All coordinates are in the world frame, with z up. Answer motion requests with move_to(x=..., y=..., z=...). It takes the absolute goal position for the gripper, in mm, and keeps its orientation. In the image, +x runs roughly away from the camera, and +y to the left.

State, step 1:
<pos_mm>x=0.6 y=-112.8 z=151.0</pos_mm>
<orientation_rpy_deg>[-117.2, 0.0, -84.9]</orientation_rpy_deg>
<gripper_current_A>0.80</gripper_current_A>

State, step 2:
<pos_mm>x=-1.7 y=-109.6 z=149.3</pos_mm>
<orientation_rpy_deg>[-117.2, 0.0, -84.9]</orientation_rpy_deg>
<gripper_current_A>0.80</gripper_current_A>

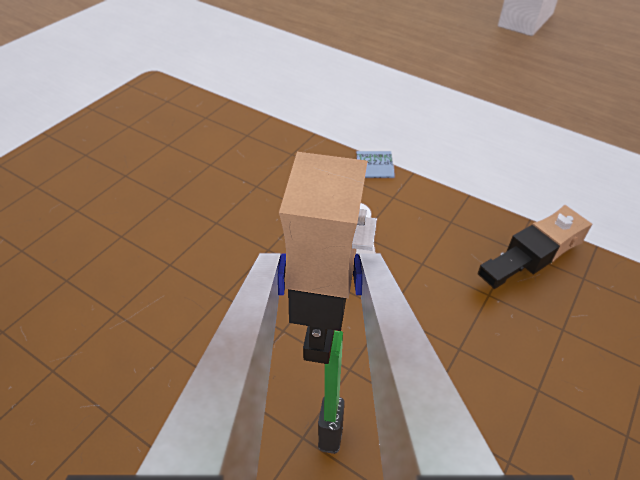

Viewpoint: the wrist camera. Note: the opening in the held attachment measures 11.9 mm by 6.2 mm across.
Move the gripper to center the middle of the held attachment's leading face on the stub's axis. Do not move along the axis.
move_to(x=3.6, y=-115.0, z=149.3)
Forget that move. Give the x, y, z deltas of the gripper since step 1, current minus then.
x=-2.3 y=3.2 z=-1.7
